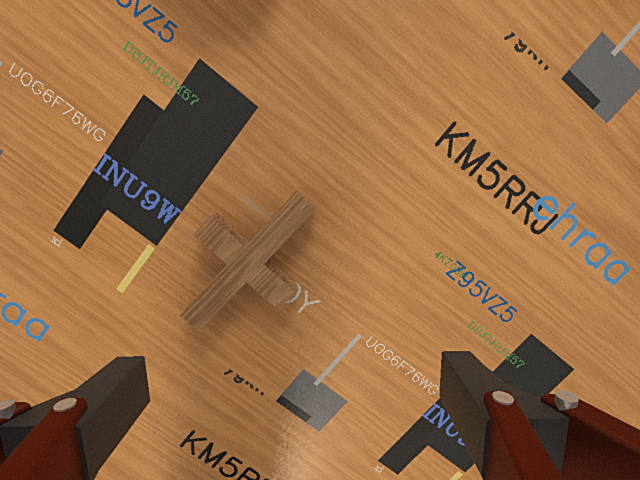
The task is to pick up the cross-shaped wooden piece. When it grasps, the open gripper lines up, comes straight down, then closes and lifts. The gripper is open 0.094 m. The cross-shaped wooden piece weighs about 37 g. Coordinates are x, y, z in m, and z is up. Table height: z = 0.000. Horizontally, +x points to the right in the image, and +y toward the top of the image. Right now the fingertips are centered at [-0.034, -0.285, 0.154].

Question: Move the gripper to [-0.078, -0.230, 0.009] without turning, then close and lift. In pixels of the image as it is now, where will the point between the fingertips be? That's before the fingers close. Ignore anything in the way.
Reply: [243, 182]

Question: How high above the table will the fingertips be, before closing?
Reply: 0.009 m

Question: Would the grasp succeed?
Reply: No.

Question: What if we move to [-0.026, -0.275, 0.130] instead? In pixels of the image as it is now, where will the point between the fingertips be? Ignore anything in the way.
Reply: [317, 316]

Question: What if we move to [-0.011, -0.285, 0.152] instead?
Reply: [364, 373]
